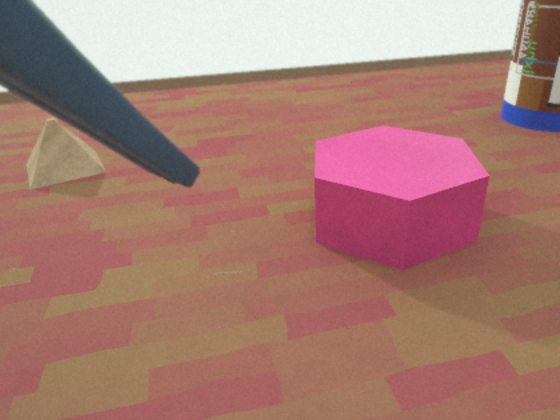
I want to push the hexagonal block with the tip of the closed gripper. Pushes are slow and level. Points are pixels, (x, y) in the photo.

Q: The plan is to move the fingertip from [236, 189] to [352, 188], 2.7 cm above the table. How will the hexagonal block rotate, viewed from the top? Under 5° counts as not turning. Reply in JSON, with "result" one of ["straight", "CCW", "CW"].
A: {"result": "CCW"}

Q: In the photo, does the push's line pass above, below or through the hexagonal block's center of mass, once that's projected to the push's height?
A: Below it

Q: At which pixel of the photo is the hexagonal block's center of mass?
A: [392, 188]
